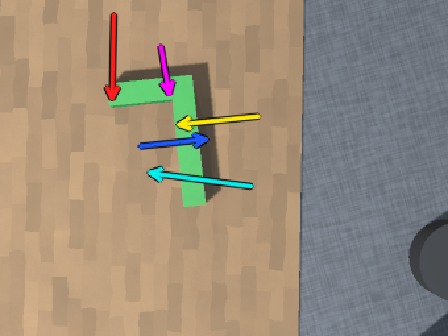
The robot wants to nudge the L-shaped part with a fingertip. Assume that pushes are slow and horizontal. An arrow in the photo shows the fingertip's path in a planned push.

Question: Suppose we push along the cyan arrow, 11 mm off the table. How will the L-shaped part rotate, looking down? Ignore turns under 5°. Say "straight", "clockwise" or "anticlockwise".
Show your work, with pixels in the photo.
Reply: The push goes from [251, 186] to [150, 172].
In the photo, it goes mostly left.
The center of mass is at [172, 125].
The push's line passes below the center of mass.
Pushing left, below the center of mass, turns it clockwise.
Answer: clockwise
